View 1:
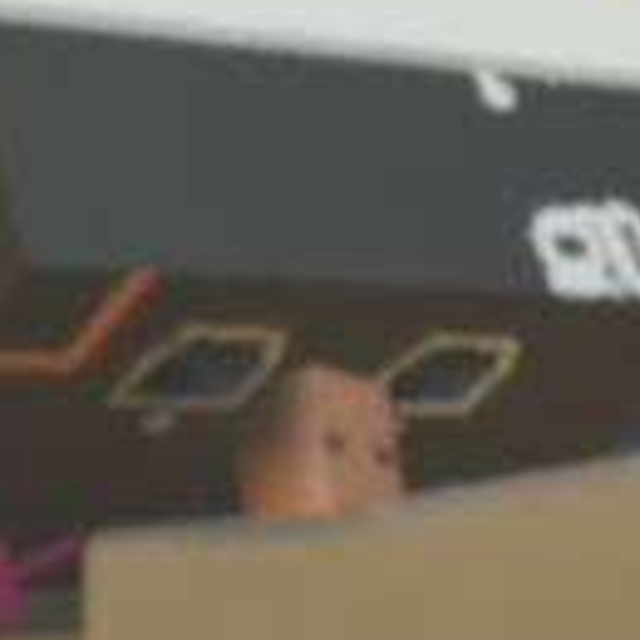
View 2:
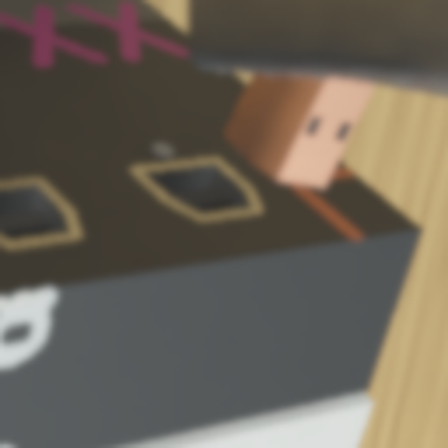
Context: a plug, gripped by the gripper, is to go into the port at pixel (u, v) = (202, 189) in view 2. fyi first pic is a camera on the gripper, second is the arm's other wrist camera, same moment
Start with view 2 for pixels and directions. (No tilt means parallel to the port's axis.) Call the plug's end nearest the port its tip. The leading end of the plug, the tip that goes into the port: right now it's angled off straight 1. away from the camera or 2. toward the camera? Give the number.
2

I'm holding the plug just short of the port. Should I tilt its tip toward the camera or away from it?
Away from the camera.

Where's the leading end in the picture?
[277, 164]

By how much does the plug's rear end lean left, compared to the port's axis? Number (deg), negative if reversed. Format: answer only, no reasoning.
-9

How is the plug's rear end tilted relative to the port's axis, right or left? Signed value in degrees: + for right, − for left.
9

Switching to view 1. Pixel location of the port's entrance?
[204, 367]

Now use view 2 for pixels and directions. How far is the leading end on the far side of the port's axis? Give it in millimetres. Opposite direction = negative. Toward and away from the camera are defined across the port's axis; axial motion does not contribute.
-7.2

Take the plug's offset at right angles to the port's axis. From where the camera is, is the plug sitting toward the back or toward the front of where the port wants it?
front

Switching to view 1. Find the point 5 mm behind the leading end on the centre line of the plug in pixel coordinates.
[325, 469]

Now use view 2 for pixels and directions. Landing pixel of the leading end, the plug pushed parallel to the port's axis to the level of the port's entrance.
[253, 243]

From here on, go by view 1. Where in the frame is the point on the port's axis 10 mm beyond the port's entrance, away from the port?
[244, 498]

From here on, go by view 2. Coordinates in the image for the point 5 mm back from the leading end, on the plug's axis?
[301, 115]

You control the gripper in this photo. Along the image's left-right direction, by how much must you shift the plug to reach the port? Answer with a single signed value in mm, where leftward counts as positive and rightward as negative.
+5.8 mm

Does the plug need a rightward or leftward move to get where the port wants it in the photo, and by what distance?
Leftward, 5.8 mm

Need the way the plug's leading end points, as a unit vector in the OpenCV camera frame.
[-0.43, 0.88, 0.22]

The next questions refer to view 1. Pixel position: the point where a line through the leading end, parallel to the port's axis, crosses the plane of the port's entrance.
[281, 294]

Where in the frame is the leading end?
[316, 402]

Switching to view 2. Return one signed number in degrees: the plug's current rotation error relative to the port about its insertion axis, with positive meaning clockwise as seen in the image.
4

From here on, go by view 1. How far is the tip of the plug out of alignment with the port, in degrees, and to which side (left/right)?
9 degrees, right
